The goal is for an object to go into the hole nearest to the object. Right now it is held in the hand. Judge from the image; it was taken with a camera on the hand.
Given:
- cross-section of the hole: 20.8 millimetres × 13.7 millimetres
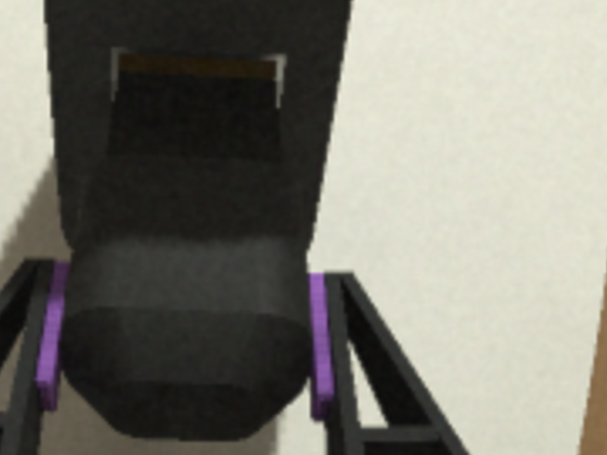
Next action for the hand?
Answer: It's lined up and straight, so slide it straight in.
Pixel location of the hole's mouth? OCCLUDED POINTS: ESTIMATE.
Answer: [196, 97]
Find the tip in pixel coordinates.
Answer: [196, 113]
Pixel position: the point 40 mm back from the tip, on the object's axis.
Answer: [185, 366]
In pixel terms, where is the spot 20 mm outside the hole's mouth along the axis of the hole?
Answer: [191, 204]
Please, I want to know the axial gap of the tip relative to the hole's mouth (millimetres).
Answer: 3.1 mm
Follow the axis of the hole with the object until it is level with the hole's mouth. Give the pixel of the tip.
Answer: [196, 98]
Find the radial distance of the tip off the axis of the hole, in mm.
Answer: 0.2 mm
